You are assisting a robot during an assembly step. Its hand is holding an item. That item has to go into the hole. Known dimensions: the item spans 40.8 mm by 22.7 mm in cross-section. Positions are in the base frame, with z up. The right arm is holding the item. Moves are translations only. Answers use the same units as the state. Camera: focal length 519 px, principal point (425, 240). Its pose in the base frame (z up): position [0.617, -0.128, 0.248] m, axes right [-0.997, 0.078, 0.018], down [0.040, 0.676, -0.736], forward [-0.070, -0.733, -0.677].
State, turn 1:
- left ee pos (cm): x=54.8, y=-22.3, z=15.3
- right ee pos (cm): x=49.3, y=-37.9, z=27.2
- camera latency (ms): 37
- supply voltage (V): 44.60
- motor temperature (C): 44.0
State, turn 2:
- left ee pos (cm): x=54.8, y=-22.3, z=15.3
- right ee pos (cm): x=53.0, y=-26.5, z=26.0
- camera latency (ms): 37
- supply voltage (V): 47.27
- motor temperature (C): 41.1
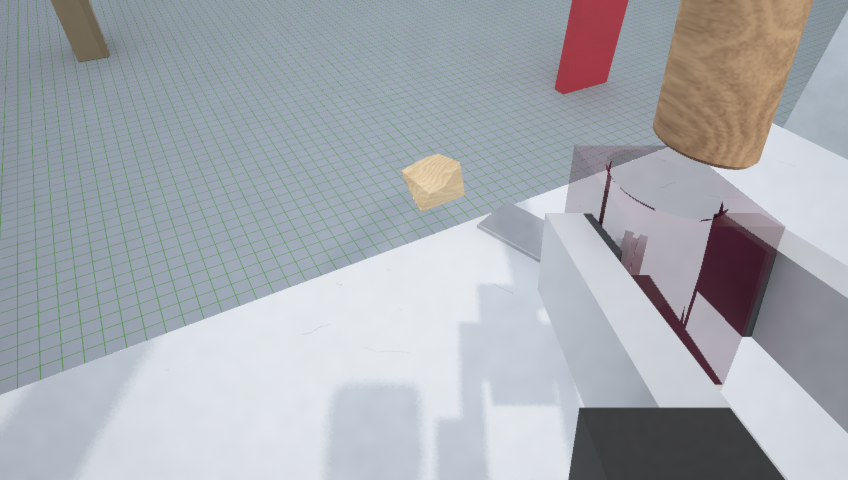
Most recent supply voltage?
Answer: 47.27 V
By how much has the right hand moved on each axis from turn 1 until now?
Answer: x=3.7, y=11.4, z=-1.2
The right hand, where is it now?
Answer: x=53.0, y=-26.5, z=26.0
